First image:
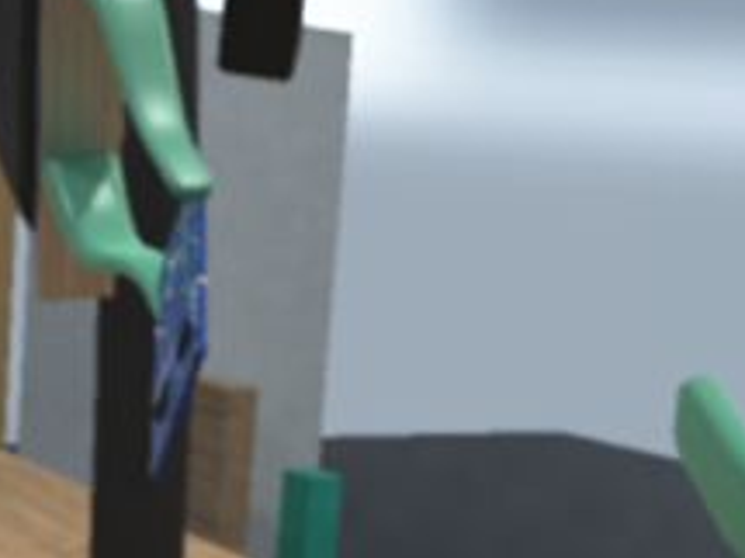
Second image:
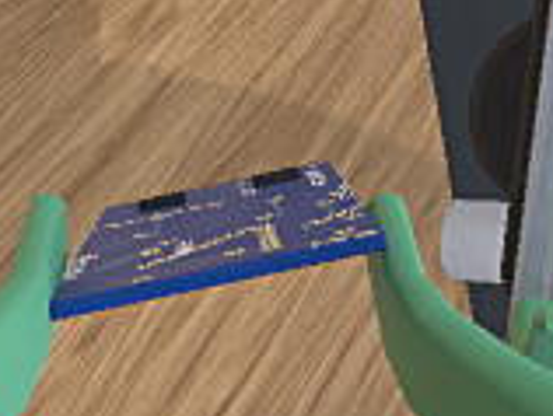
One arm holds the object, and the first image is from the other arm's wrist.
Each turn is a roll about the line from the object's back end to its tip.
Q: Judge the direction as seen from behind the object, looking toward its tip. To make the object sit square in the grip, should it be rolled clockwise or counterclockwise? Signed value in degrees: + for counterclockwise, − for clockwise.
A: -12

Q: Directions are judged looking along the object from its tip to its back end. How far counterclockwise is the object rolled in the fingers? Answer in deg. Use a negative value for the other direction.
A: -12
